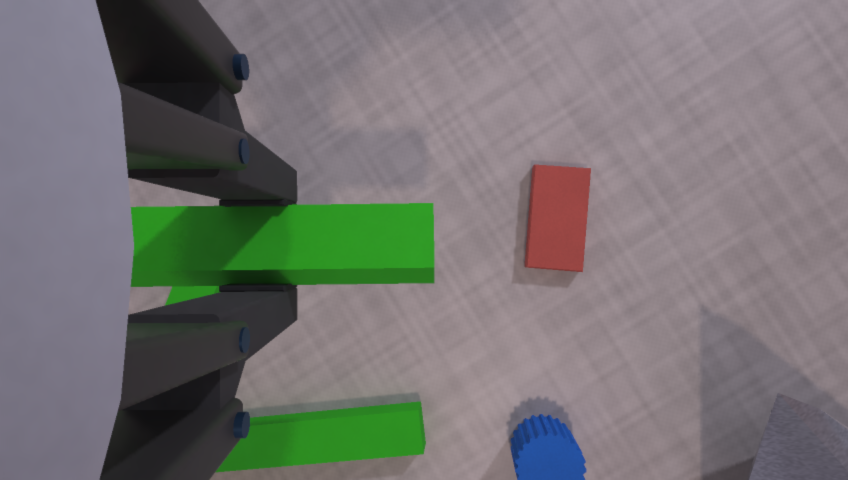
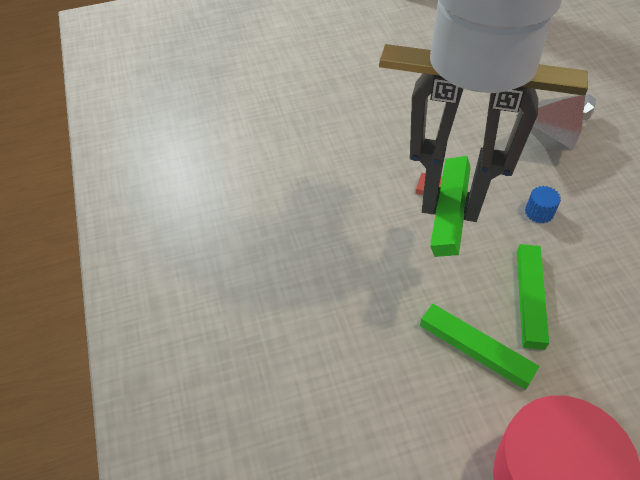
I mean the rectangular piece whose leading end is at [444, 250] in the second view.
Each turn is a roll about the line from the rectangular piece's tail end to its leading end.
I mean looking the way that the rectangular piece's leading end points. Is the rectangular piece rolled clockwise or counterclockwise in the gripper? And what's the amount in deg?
23 degrees clockwise
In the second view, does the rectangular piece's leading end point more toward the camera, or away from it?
toward
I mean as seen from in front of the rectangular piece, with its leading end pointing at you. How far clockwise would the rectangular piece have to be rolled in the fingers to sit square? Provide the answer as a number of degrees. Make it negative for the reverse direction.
23
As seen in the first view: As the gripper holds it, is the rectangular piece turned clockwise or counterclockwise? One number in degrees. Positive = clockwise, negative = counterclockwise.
23
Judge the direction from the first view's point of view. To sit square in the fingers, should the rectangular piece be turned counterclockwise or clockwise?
counterclockwise
